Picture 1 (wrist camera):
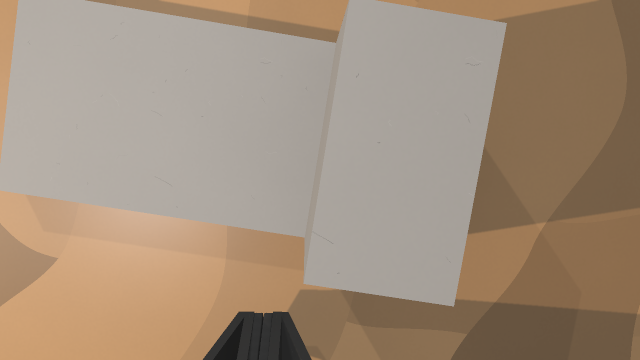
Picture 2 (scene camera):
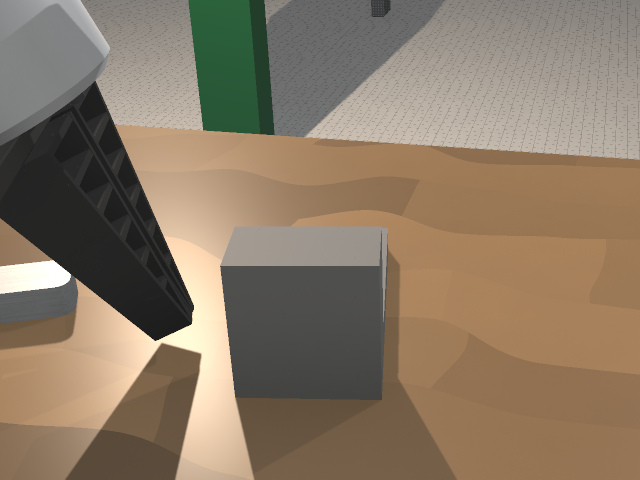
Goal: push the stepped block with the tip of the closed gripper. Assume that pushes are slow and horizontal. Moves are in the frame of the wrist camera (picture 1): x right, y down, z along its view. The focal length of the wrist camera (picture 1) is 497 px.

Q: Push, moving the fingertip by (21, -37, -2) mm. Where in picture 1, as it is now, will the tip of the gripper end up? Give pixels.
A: (349, 188)

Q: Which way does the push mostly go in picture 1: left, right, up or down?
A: up

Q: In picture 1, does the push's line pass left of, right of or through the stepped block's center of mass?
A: Right of it

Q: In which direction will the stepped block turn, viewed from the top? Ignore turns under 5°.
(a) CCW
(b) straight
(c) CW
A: a

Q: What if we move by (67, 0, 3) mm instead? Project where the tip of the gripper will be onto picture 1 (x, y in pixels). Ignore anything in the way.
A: (524, 329)
